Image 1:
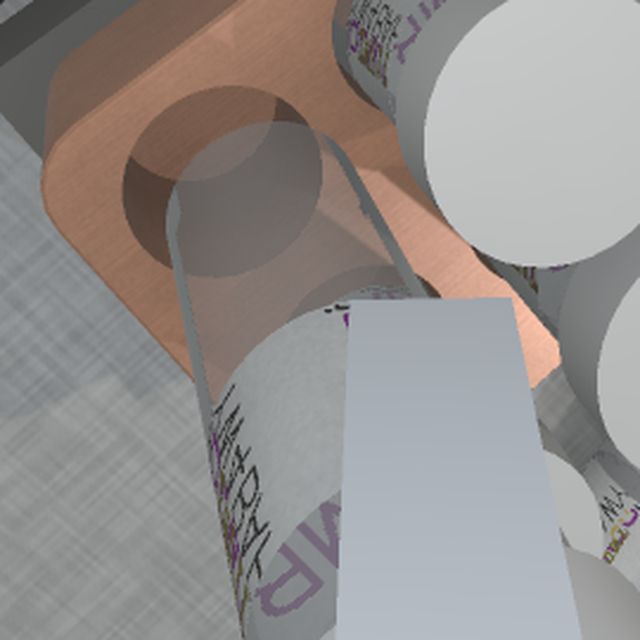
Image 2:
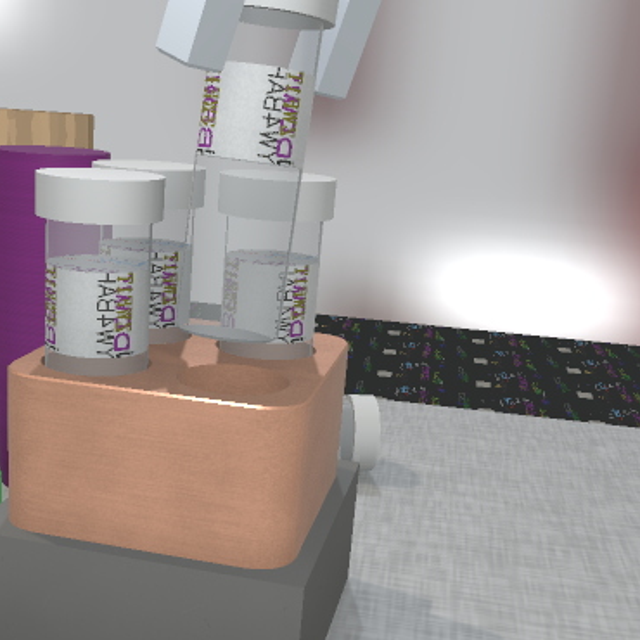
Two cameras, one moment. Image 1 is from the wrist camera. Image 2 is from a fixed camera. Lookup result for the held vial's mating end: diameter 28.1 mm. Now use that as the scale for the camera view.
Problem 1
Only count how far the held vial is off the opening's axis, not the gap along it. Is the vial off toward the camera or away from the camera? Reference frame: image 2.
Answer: away from the camera
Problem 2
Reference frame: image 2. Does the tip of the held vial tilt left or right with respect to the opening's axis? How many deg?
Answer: Left, 4°
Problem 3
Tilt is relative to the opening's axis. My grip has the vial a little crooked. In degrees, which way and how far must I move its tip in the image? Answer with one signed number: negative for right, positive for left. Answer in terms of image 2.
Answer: -4°
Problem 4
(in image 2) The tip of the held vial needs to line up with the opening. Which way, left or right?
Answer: Right
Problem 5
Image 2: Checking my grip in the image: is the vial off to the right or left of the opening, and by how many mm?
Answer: Left, 3 mm
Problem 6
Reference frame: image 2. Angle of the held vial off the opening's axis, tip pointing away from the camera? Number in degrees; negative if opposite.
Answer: -5
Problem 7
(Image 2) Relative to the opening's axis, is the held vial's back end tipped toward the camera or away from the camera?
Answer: Away
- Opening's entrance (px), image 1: (225, 182)
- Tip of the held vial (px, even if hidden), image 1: (264, 208)
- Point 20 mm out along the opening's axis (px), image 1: (245, 237)
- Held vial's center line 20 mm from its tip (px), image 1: (293, 286)
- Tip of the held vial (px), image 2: (225, 333)
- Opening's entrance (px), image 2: (233, 378)
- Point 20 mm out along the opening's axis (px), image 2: (237, 305)
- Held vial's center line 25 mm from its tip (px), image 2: (238, 240)
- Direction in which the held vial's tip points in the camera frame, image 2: [-0.13, 0.97, 0.22]
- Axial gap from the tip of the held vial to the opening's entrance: 12 mm
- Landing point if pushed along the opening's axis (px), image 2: (223, 375)
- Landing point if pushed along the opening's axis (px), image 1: (252, 179)
